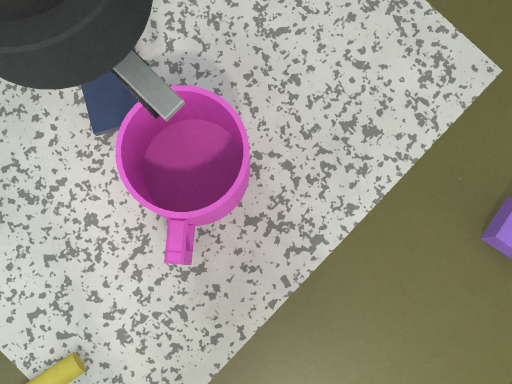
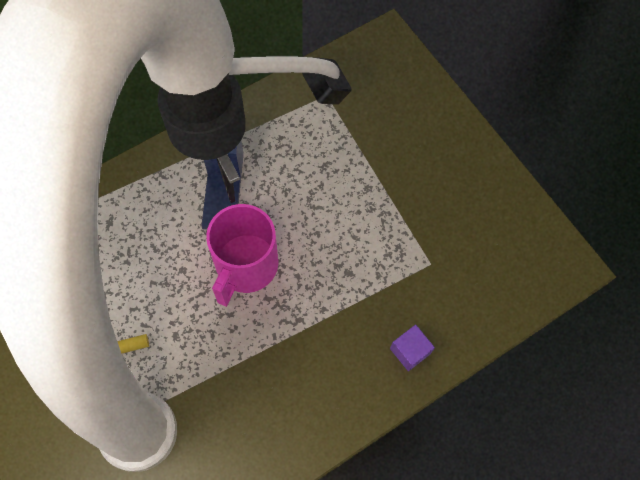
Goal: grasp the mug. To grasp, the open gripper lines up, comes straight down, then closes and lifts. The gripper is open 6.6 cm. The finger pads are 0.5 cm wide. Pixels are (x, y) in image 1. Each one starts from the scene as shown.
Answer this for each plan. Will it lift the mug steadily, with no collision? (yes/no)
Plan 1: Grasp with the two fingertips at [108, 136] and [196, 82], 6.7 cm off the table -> no
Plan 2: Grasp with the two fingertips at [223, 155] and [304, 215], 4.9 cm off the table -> yes
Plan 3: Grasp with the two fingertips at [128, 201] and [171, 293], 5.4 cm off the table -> no
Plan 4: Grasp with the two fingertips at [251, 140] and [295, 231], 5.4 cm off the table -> no
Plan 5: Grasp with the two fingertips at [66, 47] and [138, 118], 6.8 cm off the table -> no
